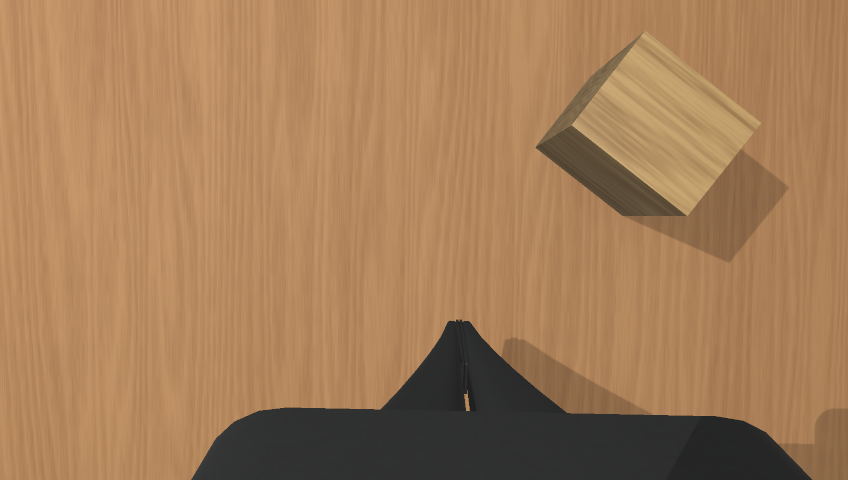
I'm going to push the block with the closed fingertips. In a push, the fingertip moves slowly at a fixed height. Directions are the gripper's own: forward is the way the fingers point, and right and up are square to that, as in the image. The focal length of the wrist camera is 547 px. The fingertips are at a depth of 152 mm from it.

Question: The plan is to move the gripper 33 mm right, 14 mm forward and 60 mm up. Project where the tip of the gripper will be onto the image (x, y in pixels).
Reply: (583, 111)

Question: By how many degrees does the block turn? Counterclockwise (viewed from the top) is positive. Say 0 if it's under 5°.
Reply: -28
